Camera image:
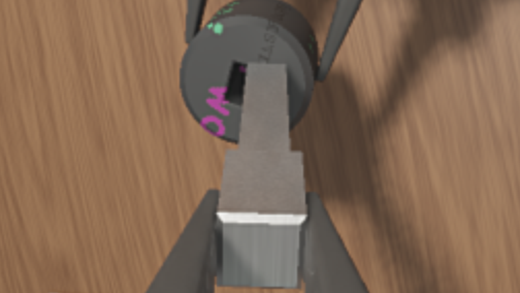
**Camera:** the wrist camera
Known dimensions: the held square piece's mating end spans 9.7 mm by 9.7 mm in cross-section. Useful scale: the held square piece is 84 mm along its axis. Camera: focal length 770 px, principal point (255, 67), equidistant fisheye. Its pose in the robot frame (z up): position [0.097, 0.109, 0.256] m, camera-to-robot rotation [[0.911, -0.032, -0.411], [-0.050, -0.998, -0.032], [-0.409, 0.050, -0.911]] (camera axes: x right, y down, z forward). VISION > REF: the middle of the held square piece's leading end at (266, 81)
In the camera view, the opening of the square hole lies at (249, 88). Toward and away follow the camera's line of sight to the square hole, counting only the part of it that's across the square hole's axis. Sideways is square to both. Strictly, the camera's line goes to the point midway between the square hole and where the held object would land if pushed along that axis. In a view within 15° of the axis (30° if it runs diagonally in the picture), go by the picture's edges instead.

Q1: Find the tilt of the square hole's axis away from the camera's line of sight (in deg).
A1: 19 deg

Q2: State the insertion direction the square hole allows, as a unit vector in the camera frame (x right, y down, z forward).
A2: [0.13, -0.27, 0.95]

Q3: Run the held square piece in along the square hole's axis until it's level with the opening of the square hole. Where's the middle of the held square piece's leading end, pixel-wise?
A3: (266, 80)

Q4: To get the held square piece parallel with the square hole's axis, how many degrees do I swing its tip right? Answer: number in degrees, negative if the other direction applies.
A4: 6

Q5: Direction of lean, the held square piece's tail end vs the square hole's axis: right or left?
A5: right

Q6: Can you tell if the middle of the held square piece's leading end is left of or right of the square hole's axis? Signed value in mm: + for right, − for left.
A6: 3

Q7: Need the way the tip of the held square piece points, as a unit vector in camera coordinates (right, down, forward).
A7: [0.02, -0.30, 0.95]

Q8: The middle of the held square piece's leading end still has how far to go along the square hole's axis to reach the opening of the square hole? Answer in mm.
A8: 1 mm

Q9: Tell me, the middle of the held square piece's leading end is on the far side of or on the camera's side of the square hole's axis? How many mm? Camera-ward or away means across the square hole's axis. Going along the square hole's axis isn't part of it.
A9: camera's side, 4 mm

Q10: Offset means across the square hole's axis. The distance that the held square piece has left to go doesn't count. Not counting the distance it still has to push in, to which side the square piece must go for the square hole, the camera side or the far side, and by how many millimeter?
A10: To the far side, 4 mm.

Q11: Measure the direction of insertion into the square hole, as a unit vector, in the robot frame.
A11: [-0.27, 0.23, -0.93]

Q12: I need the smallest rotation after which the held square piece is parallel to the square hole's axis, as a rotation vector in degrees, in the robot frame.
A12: [-2, -6, -1]

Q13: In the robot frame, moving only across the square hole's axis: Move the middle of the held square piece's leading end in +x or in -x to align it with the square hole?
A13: -x

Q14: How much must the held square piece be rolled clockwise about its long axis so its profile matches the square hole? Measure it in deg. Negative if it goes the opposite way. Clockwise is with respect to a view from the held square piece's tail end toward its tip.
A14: 13

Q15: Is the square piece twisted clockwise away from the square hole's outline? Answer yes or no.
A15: No
